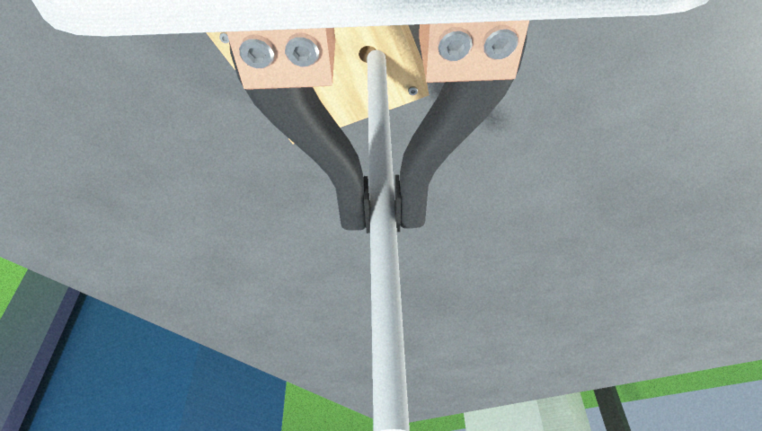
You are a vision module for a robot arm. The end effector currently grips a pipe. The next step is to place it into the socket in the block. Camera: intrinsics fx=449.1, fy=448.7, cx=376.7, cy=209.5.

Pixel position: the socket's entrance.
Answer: [368, 54]
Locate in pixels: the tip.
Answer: [376, 58]
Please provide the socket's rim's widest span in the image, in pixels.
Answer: 19
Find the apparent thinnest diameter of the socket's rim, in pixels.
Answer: 17
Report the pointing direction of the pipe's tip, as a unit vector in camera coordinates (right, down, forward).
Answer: [-0.02, -0.77, 0.63]
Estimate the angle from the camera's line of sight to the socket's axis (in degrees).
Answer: 31.5
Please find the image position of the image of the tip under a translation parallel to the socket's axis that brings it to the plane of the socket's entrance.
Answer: [376, 57]
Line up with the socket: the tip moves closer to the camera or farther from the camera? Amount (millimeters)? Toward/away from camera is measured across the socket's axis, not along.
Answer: 1.7 mm closer
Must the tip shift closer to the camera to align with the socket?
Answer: yes
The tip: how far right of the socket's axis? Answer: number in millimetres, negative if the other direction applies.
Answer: +3.2
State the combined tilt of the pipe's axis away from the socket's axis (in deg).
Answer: 0.0
